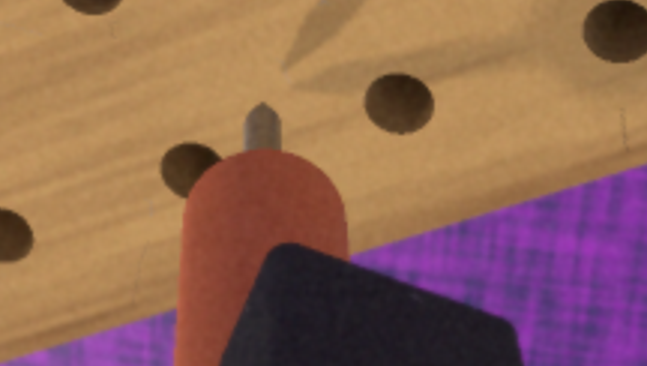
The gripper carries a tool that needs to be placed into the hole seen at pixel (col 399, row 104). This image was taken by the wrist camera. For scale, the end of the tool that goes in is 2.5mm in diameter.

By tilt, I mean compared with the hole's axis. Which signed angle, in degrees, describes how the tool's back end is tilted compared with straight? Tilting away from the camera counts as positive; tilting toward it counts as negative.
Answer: -11.2°
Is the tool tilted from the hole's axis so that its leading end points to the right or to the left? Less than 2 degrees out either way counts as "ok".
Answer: left
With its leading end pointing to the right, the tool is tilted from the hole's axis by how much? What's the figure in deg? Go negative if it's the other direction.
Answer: -7.3
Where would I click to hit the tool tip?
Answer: x=262, y=103
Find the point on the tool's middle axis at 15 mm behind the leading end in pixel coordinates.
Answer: x=263, y=188
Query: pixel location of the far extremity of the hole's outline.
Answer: x=390, y=132
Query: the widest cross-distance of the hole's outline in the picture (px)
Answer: 71
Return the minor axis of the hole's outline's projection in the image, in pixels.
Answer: 60
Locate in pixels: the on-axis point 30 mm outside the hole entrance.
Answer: x=342, y=355
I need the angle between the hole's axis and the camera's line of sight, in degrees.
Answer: 31.1
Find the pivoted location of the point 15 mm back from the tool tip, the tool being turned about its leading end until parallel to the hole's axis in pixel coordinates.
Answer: x=225, y=219
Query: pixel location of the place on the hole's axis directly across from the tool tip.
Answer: x=395, y=118
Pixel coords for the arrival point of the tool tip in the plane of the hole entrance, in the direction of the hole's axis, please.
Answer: x=267, y=89
